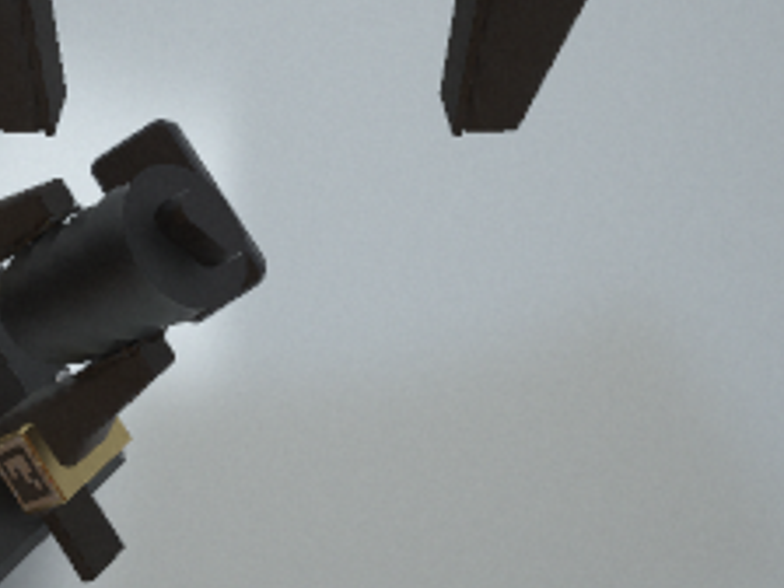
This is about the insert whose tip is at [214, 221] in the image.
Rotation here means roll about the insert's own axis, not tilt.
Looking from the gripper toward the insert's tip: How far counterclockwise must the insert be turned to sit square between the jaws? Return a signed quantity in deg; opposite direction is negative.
25.7

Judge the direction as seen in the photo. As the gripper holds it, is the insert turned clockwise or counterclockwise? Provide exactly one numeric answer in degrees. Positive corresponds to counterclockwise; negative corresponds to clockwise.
25.7
